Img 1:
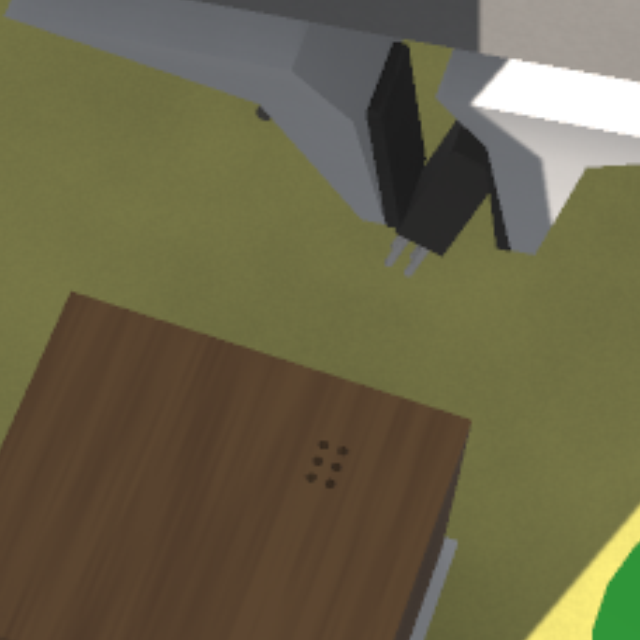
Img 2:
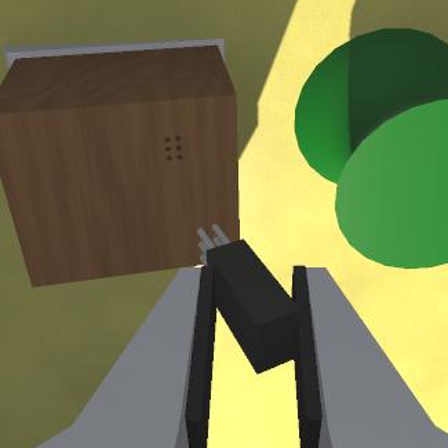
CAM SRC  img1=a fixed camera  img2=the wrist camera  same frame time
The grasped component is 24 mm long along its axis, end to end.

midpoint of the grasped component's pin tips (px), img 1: (404, 252)
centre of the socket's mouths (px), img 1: (327, 463)
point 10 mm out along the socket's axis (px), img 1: (333, 423)
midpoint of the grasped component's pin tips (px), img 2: (208, 241)
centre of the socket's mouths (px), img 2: (173, 148)
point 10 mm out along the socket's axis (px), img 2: (176, 171)
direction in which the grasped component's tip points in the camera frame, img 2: [-0.43, -0.36, 0.83]
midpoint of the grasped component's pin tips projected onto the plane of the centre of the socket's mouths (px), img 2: (188, 124)
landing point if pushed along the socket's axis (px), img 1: (371, 434)
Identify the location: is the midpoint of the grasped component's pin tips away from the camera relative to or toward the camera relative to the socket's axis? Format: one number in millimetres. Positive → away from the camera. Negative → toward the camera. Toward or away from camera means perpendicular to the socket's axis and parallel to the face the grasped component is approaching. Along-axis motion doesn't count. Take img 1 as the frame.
+5.3
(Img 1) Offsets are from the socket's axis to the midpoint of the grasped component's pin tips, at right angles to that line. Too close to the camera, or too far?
Too far.
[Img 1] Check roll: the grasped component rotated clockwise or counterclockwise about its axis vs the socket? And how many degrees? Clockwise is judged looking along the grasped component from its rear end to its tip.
0.0°
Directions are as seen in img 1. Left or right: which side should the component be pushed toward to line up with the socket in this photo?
left
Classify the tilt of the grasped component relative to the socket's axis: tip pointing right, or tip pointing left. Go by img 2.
left
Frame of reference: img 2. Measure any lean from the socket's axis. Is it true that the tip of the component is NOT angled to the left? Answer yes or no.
no
